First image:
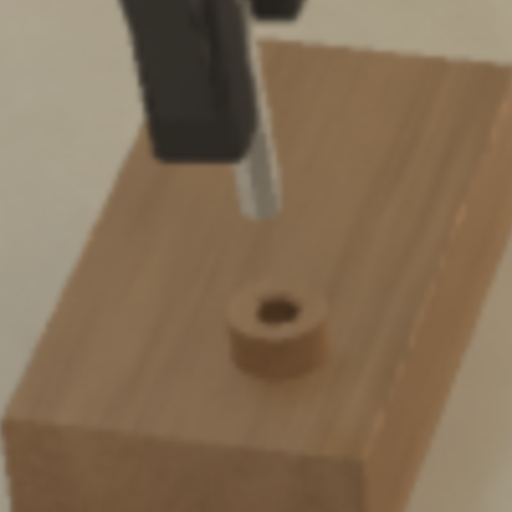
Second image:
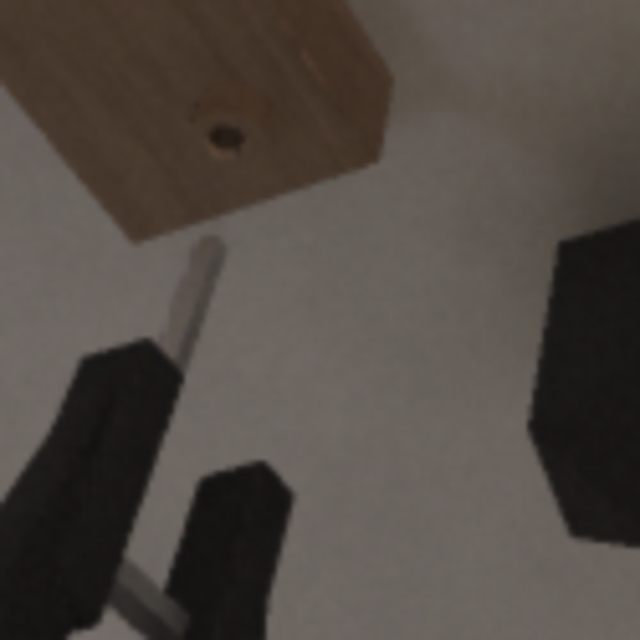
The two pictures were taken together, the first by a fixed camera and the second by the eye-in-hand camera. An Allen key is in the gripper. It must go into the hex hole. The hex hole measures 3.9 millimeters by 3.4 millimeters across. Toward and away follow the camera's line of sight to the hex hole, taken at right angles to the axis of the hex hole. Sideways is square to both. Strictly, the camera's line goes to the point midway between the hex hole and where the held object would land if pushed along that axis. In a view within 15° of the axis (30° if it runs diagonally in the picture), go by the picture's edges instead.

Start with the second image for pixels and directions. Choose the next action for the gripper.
Tilt the Allen key's tail end 2.7° right and 3.3° towards the camera, pivoting on its tip. Twist it 2.0° clockwise, as seen from its tail end. Shift the Allen key 1.7 mm left and 1.6 mm towards the camera. Then guide it straight in.
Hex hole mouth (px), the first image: (276, 308)
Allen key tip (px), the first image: (263, 209)
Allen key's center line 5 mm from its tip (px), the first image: (254, 158)
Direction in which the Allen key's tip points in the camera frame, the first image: [0.11, 0.72, 0.69]
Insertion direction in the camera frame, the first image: [0.04, 0.72, 0.70]
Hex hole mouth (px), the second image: (225, 141)
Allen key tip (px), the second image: (211, 244)
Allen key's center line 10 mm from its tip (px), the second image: (178, 335)
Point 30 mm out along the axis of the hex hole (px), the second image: (144, 399)
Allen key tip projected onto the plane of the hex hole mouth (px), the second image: (238, 155)
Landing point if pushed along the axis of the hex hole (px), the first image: (272, 325)
